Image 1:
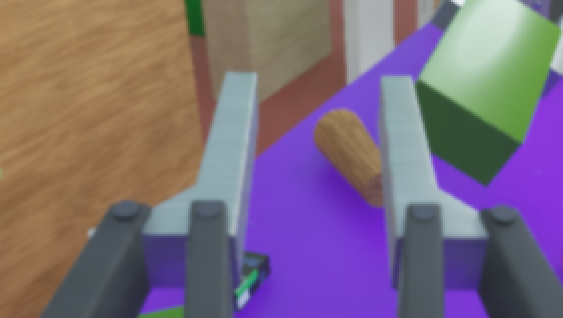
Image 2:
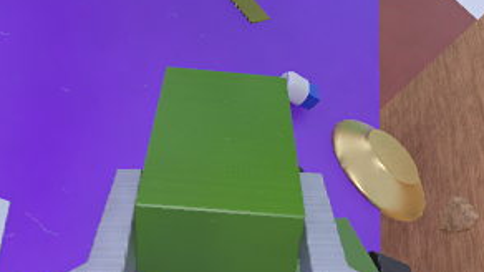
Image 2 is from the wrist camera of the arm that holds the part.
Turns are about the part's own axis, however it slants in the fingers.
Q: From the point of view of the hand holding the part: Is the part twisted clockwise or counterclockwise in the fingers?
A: clockwise
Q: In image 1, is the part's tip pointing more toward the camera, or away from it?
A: toward
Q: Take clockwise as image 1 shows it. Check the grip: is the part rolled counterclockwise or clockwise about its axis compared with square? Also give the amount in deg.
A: 3 degrees counterclockwise
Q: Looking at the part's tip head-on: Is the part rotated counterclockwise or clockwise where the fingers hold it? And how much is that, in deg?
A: 3 degrees counterclockwise
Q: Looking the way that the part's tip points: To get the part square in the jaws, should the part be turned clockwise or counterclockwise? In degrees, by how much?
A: 3 degrees counterclockwise
